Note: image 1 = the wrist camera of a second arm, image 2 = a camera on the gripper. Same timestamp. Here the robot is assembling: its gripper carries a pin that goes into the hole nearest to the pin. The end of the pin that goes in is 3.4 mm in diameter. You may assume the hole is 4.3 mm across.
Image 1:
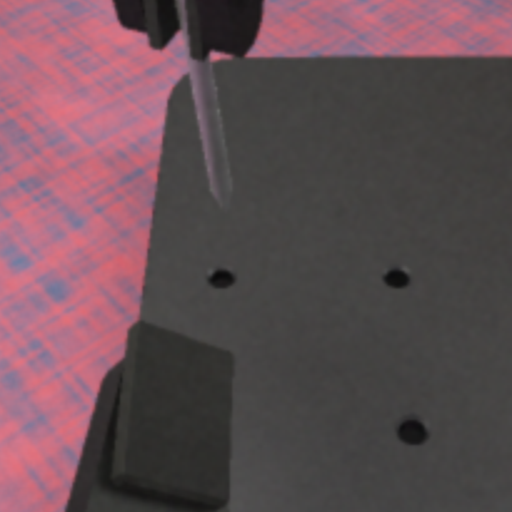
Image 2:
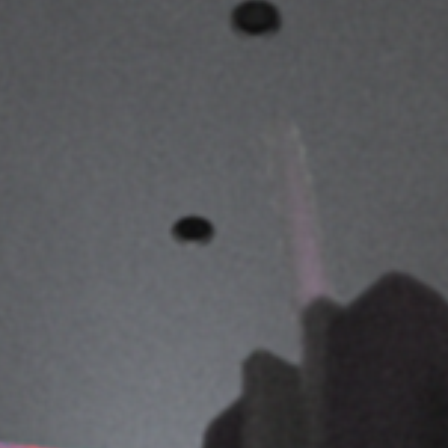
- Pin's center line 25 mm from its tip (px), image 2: (308, 273)
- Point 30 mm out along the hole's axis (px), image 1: (211, 152)
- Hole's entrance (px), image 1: (221, 276)
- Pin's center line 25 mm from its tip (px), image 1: (204, 91)
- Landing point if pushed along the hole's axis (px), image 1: (230, 268)

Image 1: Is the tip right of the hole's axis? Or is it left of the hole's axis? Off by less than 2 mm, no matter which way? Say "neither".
neither

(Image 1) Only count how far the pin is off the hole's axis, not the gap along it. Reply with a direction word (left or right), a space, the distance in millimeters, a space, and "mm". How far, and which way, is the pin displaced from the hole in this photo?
right 1.6 mm

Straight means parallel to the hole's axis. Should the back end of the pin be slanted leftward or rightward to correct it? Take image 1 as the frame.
It should be slanted rightward.

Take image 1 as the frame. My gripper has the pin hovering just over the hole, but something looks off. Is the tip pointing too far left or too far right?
Too far right.
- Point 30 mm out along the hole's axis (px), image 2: (267, 192)
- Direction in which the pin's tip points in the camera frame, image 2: [-0.05, -0.77, 0.64]

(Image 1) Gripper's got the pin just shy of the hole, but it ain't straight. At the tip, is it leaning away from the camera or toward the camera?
Toward

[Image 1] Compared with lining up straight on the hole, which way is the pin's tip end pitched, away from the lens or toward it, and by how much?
Toward the lens, 2°
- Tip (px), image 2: (276, 110)
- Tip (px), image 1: (225, 211)
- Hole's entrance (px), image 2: (255, 21)

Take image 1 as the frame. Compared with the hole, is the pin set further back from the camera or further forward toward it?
Further back

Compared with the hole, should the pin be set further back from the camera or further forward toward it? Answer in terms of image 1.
Further forward
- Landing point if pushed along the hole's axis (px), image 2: (269, 35)
